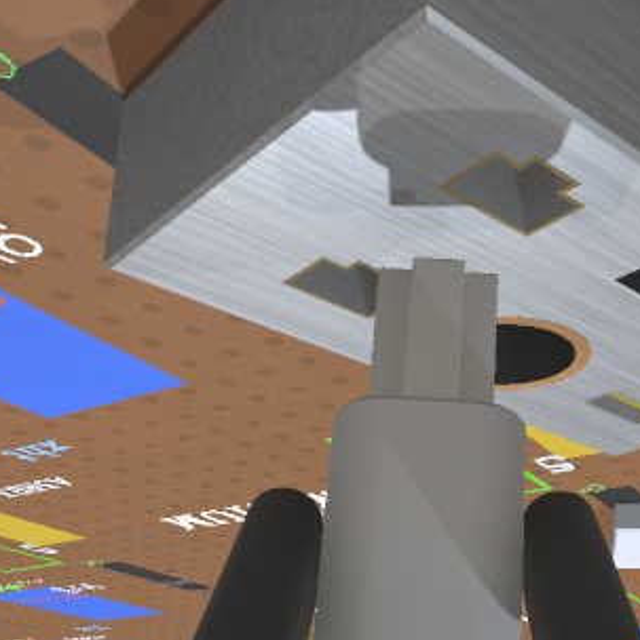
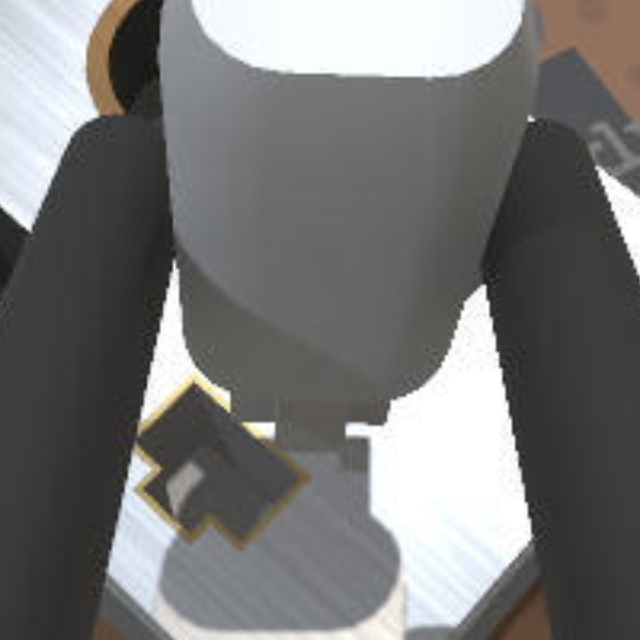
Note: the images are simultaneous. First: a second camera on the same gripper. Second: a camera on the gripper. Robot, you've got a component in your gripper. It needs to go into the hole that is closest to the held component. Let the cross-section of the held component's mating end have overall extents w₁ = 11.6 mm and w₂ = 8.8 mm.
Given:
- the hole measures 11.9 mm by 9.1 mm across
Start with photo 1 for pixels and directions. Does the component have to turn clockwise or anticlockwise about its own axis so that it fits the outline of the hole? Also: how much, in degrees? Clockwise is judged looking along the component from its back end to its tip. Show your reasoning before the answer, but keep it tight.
Across its tip, its midline runs from (380, 283) to (495, 290)
Matched to the hole, that would run from (394, 263) to (479, 308)
So it's rolled about 42° anticlockwise
So: clockwise, 42 degrees
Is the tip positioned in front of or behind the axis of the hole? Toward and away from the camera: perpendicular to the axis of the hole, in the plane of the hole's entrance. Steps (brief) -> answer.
Photo 1: tip at (438, 287), hole at (512, 196)
Photo 2: tip at (308, 382), hole at (216, 459)
Let g be the gap along the axis, d the offset away from photo 1's camera, and s the offset to the right in photo 1
s ≈ -7.4 mm
In photo 1 it looks 8.5 mm out along the axis: 0.84 g + 0.55 d + 0.02 s = 8.5
In photo 2 it looks 4.5 mm out along the axis: 0.32 g + 0.94 d + 0.14 s = 4.5
Solving: g = 8.3 mm, d = 3.1 mm
So: behind
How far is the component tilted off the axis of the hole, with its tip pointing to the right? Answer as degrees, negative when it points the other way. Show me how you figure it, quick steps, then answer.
Tip at (438, 287)
30 mm back along its center line: (421, 576)
If it were straight, that would be at (433, 579)
The difference has a component of 12.4 px to the left
At about 11.0 px/mm, that's 12.4 / 11.0 = 1.1 mm
Its back end leans asin(1.1 / 30) = 2° that way, so its tip points to the right
So: 2
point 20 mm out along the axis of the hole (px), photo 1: (514, 380)
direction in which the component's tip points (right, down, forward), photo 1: [0.05, -0.94, 0.34]
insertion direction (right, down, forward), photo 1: [0.01, -0.95, 0.31]
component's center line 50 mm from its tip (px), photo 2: (349, 41)
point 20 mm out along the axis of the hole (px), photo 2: (202, 365)
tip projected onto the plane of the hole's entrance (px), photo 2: (308, 420)
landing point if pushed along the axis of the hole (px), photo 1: (439, 213)
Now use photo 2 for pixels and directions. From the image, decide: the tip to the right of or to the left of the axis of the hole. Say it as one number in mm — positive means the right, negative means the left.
7.5
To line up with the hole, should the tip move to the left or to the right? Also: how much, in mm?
left, 7.5 mm
